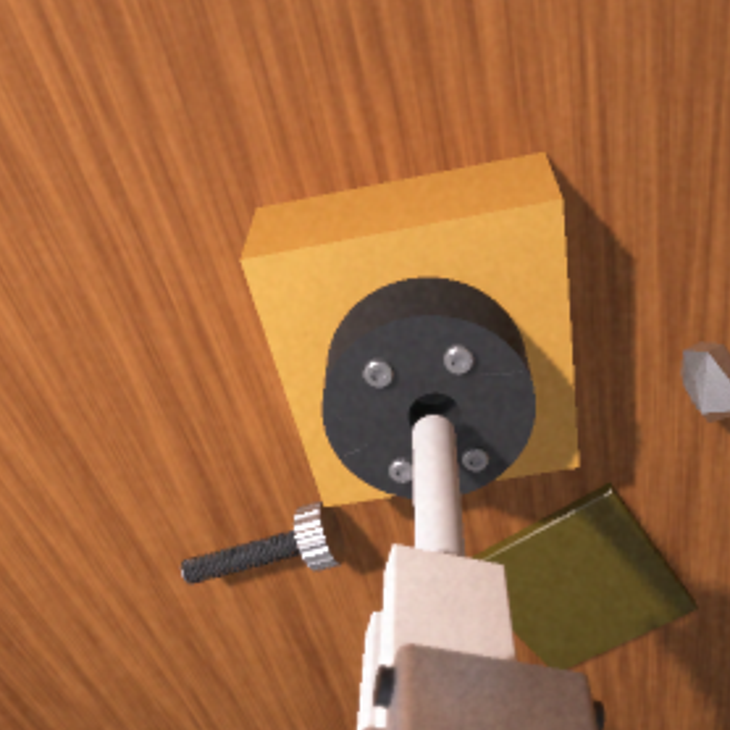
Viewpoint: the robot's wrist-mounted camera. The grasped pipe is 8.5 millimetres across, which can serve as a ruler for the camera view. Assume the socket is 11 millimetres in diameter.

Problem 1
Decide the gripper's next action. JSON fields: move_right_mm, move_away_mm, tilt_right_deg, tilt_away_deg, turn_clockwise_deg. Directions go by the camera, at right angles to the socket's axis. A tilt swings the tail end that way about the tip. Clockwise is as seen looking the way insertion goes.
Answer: {"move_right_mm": 0.4, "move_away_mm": 0.3, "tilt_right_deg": 0, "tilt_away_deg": 0, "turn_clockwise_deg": 0}

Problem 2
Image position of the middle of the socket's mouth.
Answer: (434, 416)

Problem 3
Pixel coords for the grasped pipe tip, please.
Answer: (433, 433)

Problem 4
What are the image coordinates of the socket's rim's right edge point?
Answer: (460, 414)

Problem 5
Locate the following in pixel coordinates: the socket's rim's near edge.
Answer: (433, 393)

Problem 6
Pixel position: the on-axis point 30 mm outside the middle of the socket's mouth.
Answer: (439, 507)

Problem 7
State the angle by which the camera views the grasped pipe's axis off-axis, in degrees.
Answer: 34.1 degrees

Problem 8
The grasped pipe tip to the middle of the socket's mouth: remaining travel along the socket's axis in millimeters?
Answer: 6.6 mm

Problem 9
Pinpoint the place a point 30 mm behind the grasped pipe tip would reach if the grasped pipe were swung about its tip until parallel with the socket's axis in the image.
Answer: (439, 530)

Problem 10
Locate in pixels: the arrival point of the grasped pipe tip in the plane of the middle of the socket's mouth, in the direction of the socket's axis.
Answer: (432, 415)
